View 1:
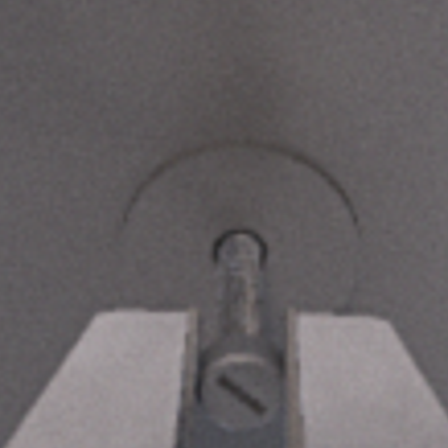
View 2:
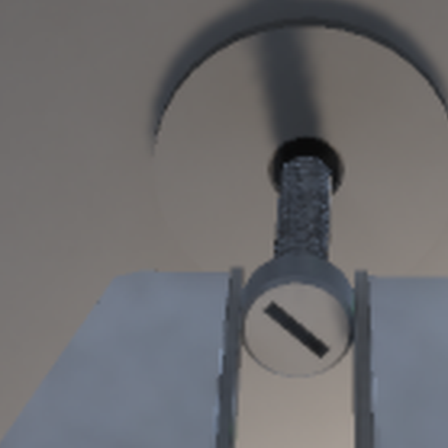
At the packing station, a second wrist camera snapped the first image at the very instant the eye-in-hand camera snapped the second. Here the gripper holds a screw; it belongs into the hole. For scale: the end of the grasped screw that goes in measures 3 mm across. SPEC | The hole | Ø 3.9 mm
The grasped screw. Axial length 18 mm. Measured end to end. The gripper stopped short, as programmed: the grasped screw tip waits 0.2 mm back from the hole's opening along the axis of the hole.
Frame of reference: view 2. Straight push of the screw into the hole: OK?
Yes. It's lined up and straight, so slide it straight in.
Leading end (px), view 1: (240, 251)
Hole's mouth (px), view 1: (240, 255)
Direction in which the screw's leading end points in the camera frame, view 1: [-0.02, -0.48, 0.88]
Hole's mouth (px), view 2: (306, 170)
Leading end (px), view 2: (305, 179)
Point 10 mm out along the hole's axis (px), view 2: (304, 243)
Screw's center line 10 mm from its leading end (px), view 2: (301, 256)
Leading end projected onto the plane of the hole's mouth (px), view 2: (305, 177)
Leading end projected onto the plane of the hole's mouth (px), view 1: (240, 249)
